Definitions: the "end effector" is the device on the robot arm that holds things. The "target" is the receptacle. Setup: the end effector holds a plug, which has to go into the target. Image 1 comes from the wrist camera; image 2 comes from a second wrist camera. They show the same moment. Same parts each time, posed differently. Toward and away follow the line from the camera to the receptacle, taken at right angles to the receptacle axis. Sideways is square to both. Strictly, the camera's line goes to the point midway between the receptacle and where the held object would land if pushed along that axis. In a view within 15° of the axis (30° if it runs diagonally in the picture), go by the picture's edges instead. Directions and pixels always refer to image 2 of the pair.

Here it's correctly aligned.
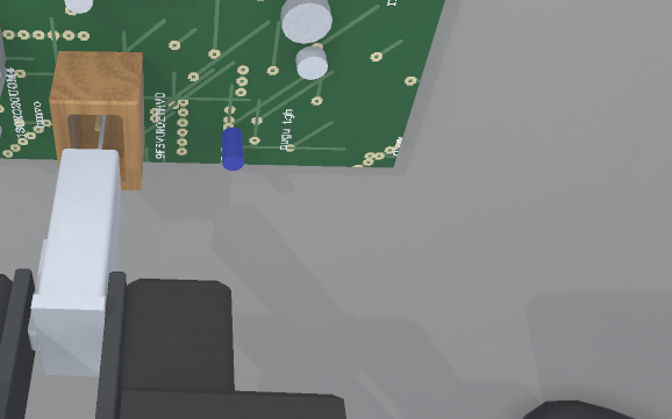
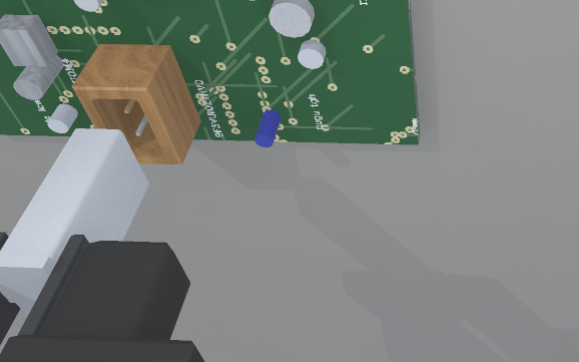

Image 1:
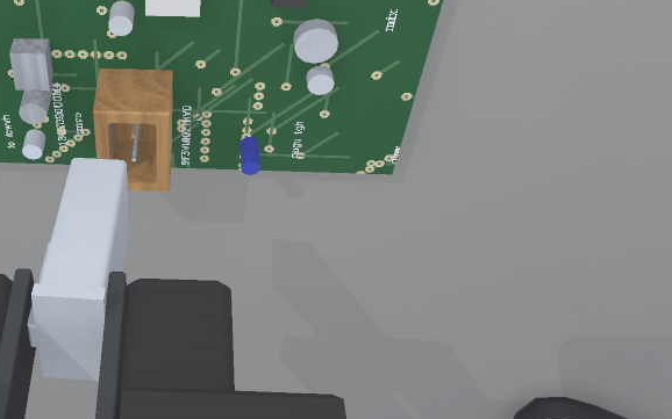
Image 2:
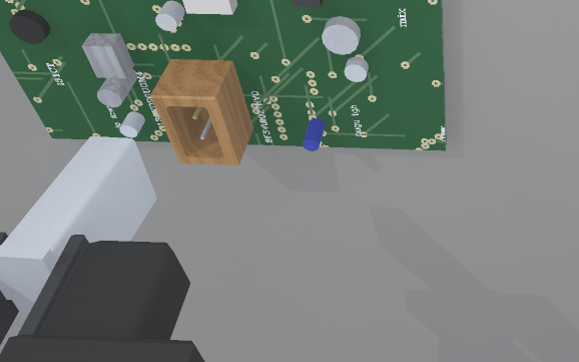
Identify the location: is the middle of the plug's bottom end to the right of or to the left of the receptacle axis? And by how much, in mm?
9 mm left
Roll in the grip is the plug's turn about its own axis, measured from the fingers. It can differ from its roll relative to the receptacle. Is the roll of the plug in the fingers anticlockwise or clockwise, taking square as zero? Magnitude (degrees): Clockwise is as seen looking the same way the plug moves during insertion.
0°
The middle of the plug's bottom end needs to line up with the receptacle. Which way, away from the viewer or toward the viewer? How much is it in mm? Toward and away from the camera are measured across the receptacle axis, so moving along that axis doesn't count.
7 mm away
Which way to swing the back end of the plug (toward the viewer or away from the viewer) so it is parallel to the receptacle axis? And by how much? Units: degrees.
4° away
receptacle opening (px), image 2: (196, 133)
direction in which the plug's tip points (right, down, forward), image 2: [0.09, -0.62, 0.78]

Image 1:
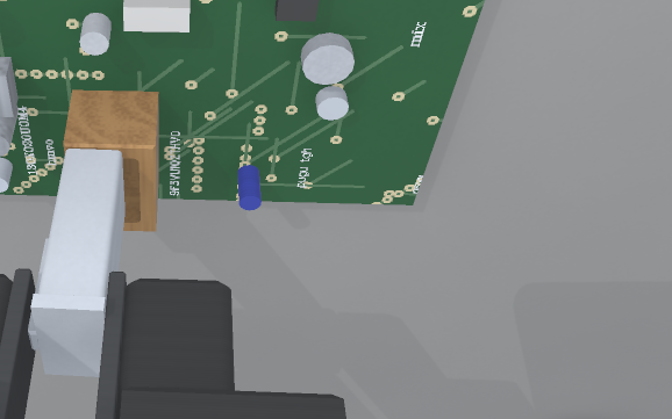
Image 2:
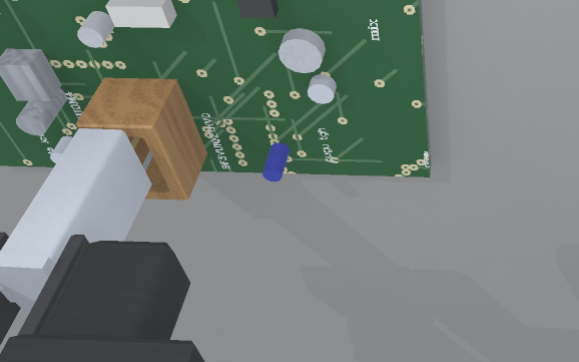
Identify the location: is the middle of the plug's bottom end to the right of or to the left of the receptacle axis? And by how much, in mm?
3 mm left
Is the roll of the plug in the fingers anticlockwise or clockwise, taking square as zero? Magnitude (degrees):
0°
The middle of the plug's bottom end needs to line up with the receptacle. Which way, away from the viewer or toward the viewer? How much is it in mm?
1 mm away
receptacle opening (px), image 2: (134, 165)
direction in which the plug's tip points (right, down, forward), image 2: [0.07, -0.72, 0.69]

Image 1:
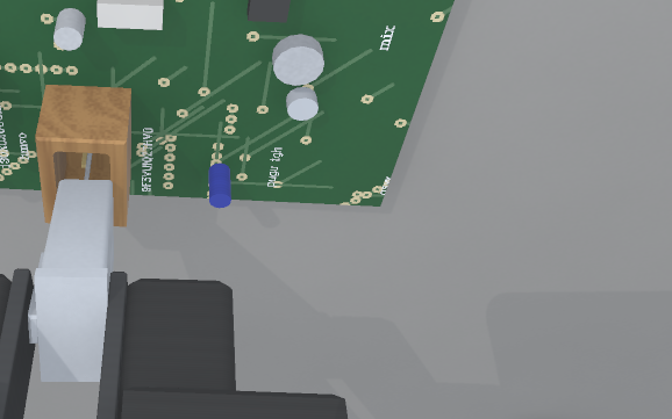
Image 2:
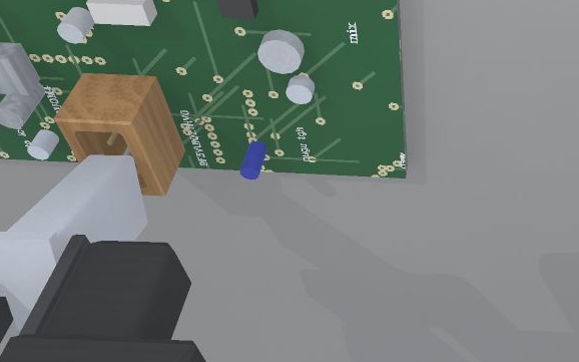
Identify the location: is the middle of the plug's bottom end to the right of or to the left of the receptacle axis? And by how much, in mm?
3 mm right
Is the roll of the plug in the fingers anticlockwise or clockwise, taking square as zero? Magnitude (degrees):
0°
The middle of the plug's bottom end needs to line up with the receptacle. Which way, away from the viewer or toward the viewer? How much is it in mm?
4 mm toward
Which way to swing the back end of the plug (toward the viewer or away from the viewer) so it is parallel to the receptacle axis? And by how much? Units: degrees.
19° away
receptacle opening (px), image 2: (111, 160)
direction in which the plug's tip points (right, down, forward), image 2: [0.00, -0.42, 0.91]

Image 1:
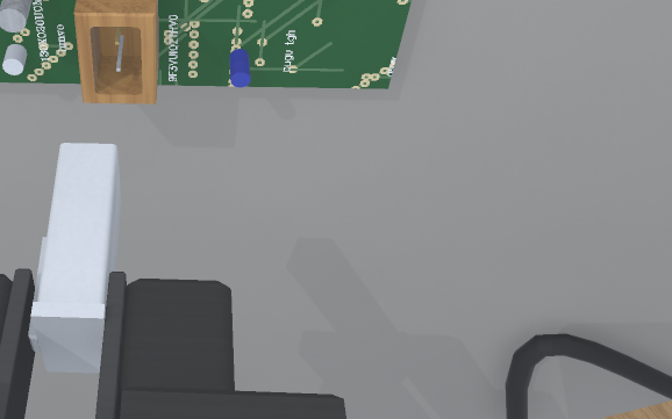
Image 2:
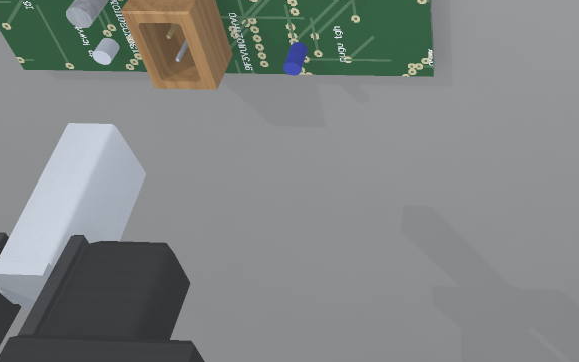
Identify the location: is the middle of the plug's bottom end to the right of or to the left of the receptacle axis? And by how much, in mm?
1 mm left
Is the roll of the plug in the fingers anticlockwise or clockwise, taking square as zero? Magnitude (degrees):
0°
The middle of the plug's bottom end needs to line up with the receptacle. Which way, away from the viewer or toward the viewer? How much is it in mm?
1 mm toward
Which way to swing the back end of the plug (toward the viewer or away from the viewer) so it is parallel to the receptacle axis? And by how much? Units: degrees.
5° toward
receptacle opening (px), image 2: (170, 53)
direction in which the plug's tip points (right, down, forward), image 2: [0.05, -0.78, 0.62]
